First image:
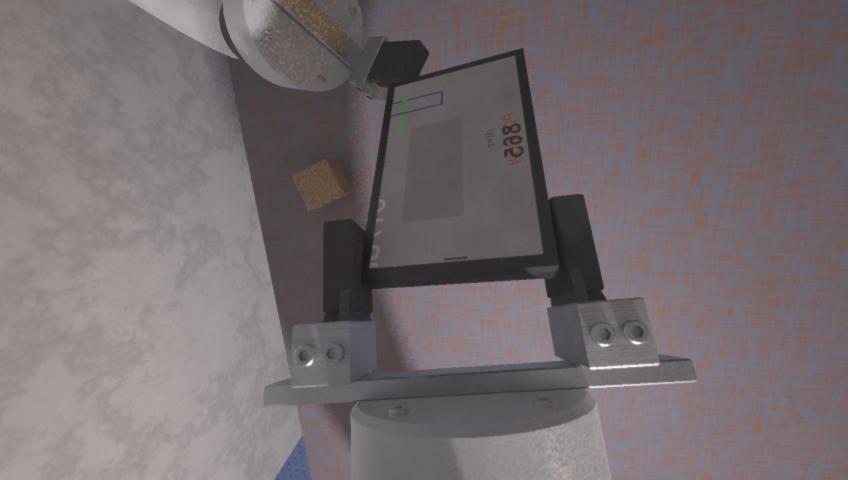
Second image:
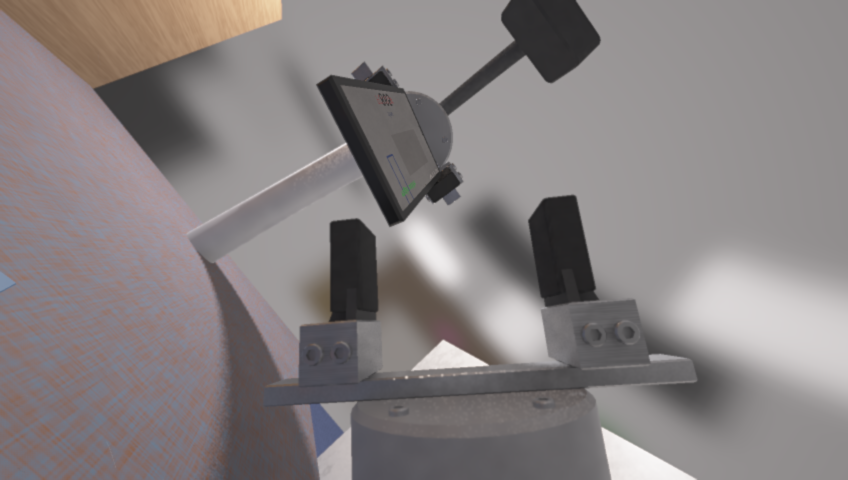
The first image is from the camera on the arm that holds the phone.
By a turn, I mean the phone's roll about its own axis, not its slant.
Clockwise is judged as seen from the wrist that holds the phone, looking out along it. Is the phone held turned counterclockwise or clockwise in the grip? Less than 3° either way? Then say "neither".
counterclockwise

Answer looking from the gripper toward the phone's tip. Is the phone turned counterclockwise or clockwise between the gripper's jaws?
counterclockwise

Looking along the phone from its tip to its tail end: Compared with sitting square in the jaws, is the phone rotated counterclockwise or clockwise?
clockwise

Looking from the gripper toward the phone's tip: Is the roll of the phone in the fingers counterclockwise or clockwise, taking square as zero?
counterclockwise
